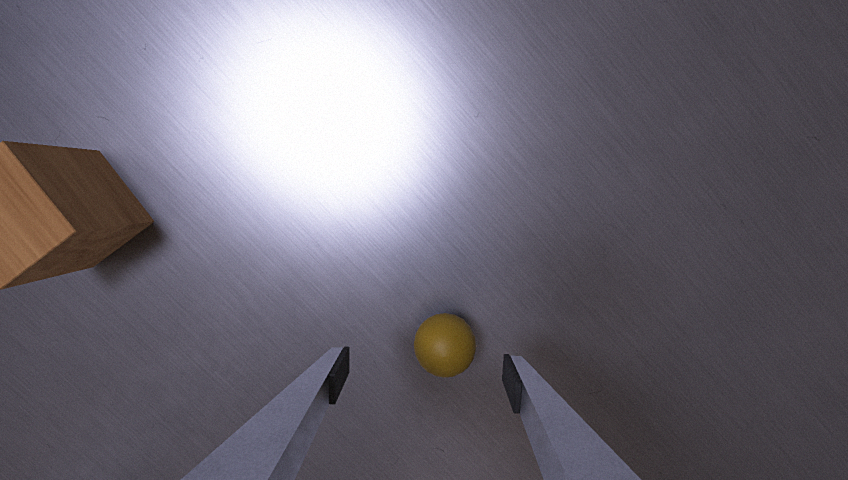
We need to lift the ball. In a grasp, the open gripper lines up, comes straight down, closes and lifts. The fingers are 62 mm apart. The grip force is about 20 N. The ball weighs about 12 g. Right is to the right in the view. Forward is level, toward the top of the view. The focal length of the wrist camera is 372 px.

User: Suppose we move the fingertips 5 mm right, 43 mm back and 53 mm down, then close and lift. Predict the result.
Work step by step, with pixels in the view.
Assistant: Open fingertips: (381, 388) and (491, 393)
Their height above the table: 17 mm
Way in: clear.
Between the pads: nothing. They close 5 mm to the side of it.
Answer: The fingers miss it, and close on air.

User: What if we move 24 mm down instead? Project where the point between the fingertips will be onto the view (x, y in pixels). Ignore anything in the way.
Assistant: (426, 338)

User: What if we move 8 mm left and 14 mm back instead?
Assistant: (407, 395)

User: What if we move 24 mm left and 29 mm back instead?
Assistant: (368, 428)

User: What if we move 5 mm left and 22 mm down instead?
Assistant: (415, 340)

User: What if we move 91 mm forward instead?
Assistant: (426, 131)

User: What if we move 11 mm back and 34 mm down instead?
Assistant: (427, 352)

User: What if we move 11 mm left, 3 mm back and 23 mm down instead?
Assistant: (403, 344)
